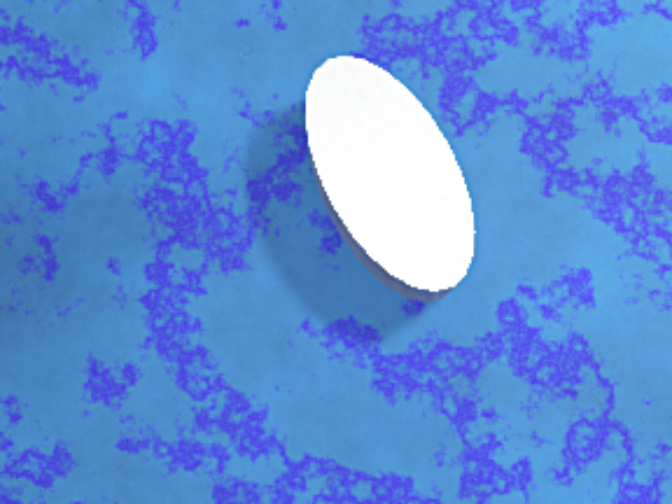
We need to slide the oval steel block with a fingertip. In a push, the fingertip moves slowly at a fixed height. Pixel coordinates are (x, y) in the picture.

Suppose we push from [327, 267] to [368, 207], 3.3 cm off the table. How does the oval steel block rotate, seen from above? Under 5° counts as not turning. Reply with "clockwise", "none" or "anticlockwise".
none
